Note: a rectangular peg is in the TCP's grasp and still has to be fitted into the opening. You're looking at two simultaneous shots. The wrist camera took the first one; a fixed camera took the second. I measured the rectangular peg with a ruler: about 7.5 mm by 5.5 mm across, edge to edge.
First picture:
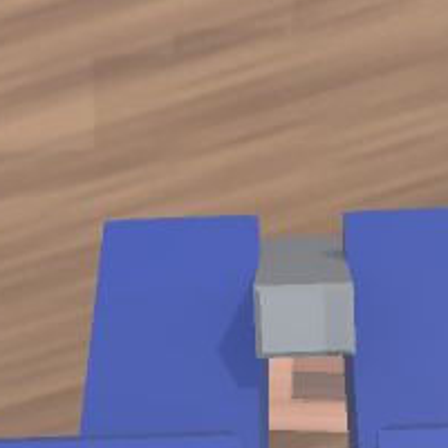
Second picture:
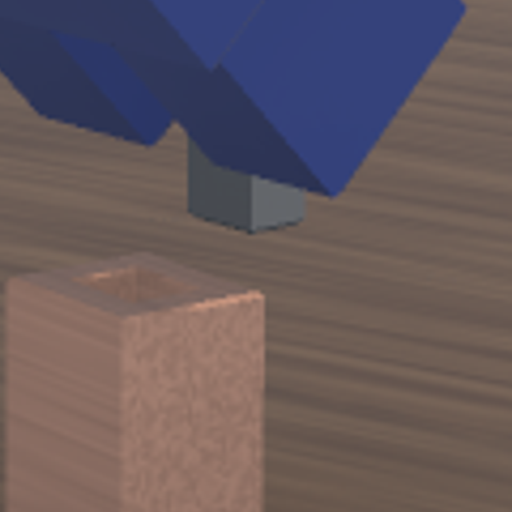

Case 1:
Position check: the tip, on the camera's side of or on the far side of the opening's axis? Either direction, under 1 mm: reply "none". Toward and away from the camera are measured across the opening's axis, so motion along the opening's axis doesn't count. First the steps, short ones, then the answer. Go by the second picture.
The second picture: tip at (246, 221), opening at (134, 284)
The first picture: tip at (302, 261), opening at (327, 375)
Let g be the gap along the axis, d the offset away from the second picture's camera, and s the offset to the right in the second picture
s ≈ 8.5 mm
In the second picture it looks 4.8 mm out along the axis: 0.97 g + 0.26 d = 4.8
In the first picture it looks -12.3 mm out along the axis: 0.24 g - 0.69 d - 0.69 s = -12.3
Solving: g = 2.2 mm, d = 10.1 mm
So: Far side
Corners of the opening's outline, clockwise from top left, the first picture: (293, 348), (363, 350), (361, 402), (291, 399)
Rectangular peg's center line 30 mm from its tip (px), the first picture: (304, 311)
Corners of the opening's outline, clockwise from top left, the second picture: (73, 279), (136, 267), (196, 289), (133, 301)
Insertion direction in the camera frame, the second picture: [-0.02, 0.99, 0.15]
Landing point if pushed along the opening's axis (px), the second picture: (246, 249)
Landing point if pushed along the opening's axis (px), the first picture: (302, 258)

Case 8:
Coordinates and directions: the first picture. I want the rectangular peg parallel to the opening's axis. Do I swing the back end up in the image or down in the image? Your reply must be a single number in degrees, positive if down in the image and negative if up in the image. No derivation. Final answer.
0

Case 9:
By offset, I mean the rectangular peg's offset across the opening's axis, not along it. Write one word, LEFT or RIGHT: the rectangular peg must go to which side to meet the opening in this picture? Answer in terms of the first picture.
RIGHT

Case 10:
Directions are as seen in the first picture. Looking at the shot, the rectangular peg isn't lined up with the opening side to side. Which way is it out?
Left
